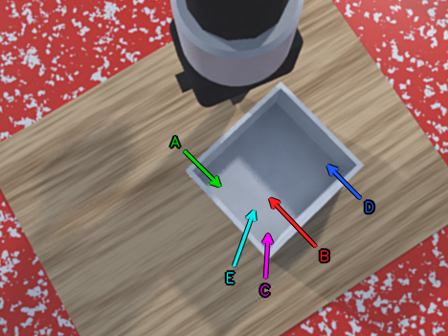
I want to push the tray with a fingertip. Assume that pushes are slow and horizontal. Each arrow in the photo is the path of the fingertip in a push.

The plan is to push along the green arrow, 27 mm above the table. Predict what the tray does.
It slides, and turns counterclockwise by about 20° (seen from above).
